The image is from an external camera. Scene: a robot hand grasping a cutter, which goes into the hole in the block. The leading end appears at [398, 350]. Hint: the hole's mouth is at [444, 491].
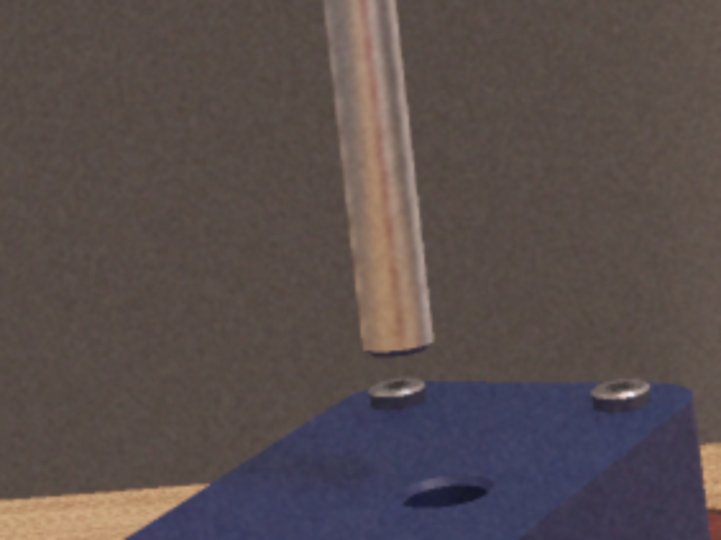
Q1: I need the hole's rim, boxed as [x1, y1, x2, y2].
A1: [402, 477, 486, 505]
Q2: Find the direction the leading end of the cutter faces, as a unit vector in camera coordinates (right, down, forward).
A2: [0.12, 0.98, 0.16]
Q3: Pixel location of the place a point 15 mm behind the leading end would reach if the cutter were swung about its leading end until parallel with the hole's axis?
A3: [370, 154]
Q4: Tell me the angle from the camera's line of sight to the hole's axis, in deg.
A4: 73
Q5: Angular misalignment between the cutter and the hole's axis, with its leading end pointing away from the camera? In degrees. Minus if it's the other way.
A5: -4
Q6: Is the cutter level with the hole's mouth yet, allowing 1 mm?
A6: no
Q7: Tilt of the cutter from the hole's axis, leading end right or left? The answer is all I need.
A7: left
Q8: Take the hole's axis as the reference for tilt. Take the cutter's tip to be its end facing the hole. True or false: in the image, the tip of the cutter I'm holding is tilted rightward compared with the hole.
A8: False
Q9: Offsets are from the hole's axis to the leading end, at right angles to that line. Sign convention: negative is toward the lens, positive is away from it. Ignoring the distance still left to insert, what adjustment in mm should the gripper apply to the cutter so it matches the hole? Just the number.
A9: -4
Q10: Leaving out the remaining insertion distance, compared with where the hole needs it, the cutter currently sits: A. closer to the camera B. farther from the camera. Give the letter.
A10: B
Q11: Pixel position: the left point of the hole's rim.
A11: [402, 497]
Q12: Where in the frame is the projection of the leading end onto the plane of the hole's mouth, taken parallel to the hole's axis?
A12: [417, 478]
